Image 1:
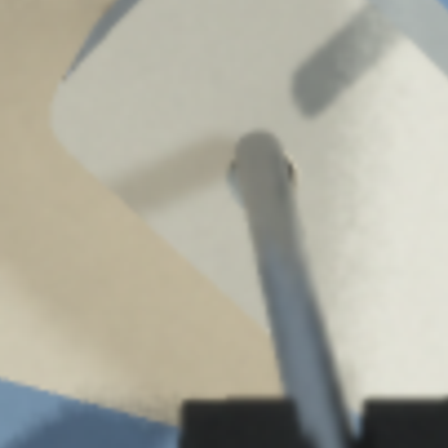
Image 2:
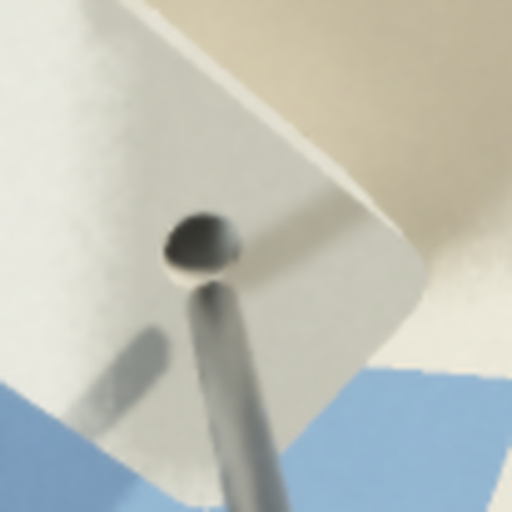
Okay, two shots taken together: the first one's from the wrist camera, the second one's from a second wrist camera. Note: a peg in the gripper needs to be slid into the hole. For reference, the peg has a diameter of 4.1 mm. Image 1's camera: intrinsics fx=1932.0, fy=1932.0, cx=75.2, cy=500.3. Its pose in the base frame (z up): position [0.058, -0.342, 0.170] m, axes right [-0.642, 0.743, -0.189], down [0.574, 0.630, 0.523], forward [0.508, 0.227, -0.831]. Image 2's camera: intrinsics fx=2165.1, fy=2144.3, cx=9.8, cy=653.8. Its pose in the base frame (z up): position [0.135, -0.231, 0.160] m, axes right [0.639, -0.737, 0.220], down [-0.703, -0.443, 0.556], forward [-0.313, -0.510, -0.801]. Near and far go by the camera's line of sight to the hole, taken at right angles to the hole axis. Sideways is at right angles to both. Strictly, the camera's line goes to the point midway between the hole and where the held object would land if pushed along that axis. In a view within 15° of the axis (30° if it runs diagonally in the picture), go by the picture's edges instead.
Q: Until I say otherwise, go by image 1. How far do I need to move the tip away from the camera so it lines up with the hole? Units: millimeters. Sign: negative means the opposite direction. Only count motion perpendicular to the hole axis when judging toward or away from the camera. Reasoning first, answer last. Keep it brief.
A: Image 1: tip at (258, 153), hole at (263, 180)
Image 2: tip at (212, 306), hole at (200, 250)
Let g be the gap along the axis, d the offset away from image 1's camera, and s the offset to the right in image 1
s ≈ -1.0 mm
In image 1 it looks -2.0 mm out along the axis: 0.39 g + 0.92 d + 0.01 s = -2.0
In image 2 it looks 3.9 mm out along the axis: 0.5 g - 0.59 d - 0.64 s = 3.9
Solving: g = 2.6 mm, d = -3.3 mm
So: 3.3
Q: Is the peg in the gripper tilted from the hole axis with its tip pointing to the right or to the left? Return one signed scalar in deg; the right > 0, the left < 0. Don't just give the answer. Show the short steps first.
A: Tip at (258, 153)
30 mm back along its center line: (298, 325)
If it were straight, that would be at (210, 313)
The difference has a component of 88.0 px to the right
At about 14.34 px/mm, that's 88.0 / 14.34 = 6.1 mm
Its back end leans asin(6.1 / 30) = 12° that way, so its tip points to the left
So: -12
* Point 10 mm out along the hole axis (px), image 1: (250, 227)
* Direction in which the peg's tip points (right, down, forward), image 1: [-0.02, -0.55, 0.83]
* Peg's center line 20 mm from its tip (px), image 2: (240, 429)
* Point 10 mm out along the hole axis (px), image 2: (241, 306)
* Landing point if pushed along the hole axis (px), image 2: (202, 291)
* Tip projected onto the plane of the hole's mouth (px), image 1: (261, 141)
